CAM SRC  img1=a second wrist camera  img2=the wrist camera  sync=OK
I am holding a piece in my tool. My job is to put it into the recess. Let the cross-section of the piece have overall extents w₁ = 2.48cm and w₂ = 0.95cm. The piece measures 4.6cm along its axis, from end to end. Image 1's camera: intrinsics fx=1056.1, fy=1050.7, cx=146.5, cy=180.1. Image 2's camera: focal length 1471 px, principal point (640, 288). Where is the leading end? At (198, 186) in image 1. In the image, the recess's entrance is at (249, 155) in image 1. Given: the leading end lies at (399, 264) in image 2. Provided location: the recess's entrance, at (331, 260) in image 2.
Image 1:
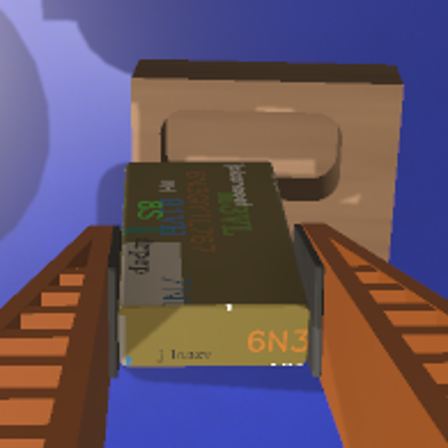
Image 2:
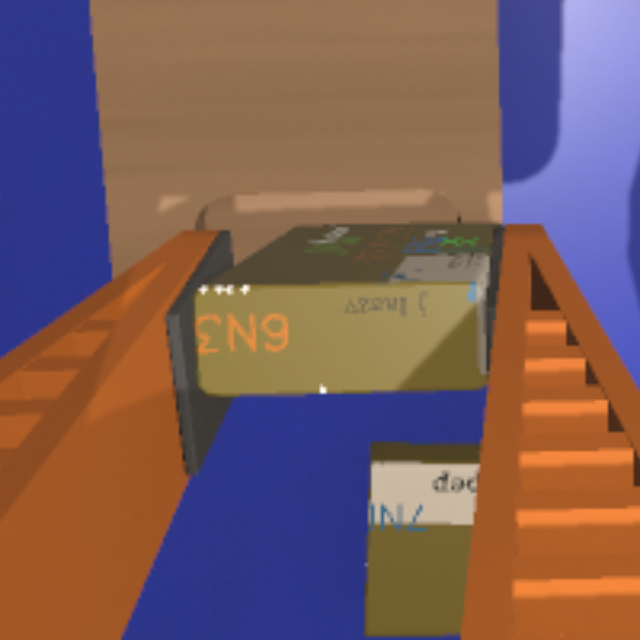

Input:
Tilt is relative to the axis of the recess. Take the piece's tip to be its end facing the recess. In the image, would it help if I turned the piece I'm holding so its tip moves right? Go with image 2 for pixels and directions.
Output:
No
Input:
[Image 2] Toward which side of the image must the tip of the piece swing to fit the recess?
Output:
Left
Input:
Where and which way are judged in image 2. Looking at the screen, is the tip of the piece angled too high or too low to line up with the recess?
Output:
Too low
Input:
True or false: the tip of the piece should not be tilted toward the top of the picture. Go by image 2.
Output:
False
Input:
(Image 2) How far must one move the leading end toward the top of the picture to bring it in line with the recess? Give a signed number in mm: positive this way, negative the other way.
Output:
-1.6
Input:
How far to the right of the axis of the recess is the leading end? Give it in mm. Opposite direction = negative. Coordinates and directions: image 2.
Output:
8.3
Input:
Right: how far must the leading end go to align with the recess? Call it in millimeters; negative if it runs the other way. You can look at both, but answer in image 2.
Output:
-8.3
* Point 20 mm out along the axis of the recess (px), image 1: (246, 198)
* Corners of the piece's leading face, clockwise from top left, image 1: (125, 161), (272, 160), (270, 210), (126, 212)
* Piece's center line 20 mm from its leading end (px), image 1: (204, 242)
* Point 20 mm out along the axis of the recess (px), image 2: (324, 294)
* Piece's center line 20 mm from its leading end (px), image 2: (379, 291)
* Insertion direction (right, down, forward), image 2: [-0.17, -0.21, 0.96]
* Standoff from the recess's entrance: 11.8 mm
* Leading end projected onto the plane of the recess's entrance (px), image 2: (399, 245)
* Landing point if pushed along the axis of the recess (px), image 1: (203, 162)
